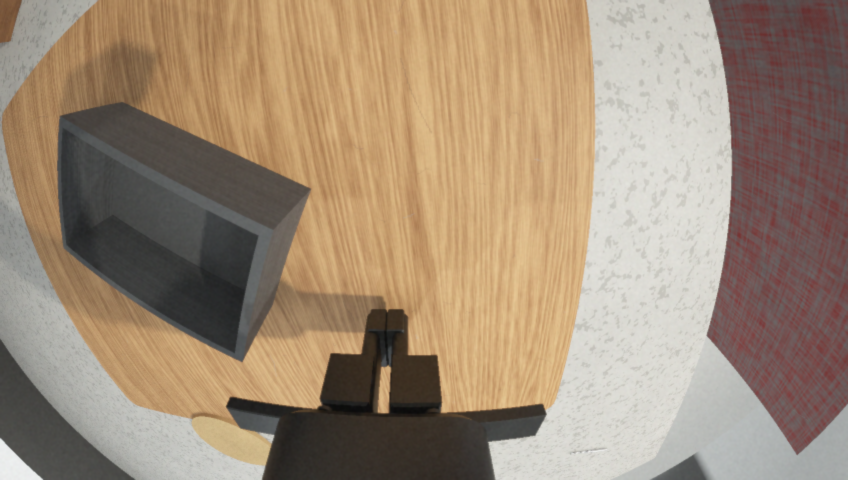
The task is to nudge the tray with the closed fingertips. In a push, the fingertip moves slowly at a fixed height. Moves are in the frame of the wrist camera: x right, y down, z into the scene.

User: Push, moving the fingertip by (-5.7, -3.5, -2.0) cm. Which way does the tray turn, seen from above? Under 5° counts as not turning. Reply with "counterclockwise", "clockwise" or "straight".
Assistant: straight
